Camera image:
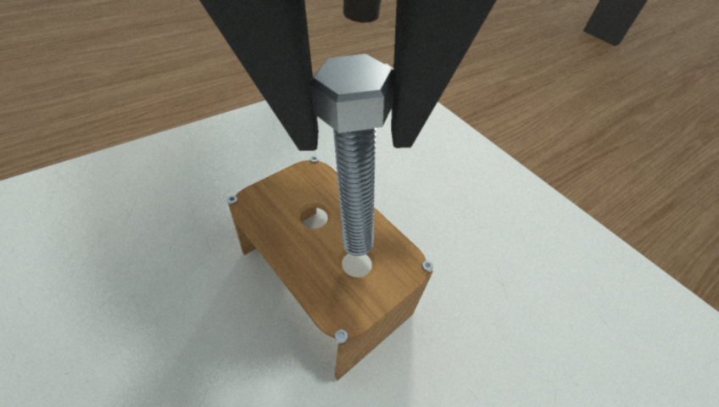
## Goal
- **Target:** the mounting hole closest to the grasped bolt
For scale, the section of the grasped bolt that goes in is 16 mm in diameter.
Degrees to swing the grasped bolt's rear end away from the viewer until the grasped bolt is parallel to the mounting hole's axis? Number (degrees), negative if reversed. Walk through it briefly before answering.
If it were straight, the grasped bolt would be seen about 34° from end-on
It's seen about 33° from end-on
Its rear end leans 34 - 33 = 1° toward the viewer, so its lower end points away from the viewer
Final answer: +1

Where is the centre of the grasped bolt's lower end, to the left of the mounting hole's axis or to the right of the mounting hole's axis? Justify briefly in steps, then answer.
Lower end at (358, 244), mounting hole at (357, 262)
Gap along the axis ≈ 11.4 mm
Pushed straight in, it lands at (356, 255)
Its miss has a component of 1.7 px to the left
Scale that way ≈ 1.84 px/mm
Offset = 1.7 / 1.84 = 0.9 mm
Final answer: left

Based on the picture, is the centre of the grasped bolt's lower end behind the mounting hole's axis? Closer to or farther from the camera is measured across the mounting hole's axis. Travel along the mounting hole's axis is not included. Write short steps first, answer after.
Lower end at (358, 244), mounting hole at (357, 262)
Gap along the axis ≈ 11.4 mm
Pushed straight in, it lands at (356, 255)
Its miss has a component of 6.7 px away from the viewer
Scale that way ≈ 1.59 px/mm
Offset = 6.7 / 1.59 = 4.2 mm
Final answer: yes

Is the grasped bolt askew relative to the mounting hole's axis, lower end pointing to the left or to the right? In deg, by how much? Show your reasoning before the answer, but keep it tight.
Lower end at (358, 244)
50 mm back along its center line: (356, 178)
If it were straight, that would be at (367, 177)
The difference has a component of 11.5 px to the left
At about 2.39 px/mm, that's 11.5 / 2.39 = 4.8 mm
Its rear end leans asin(4.8 / 50) = 6° that way, so its lower end points to the right
Final answer: 6° right
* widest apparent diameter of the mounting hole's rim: 30 px
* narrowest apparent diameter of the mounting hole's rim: 26 px
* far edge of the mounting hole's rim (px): (359, 249)
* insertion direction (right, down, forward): [-0.08, 0.65, 0.75]
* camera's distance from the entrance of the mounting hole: 19.9 cm
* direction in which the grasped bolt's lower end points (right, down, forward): [0.02, 0.65, 0.76]
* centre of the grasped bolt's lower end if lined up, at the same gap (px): (358, 251)
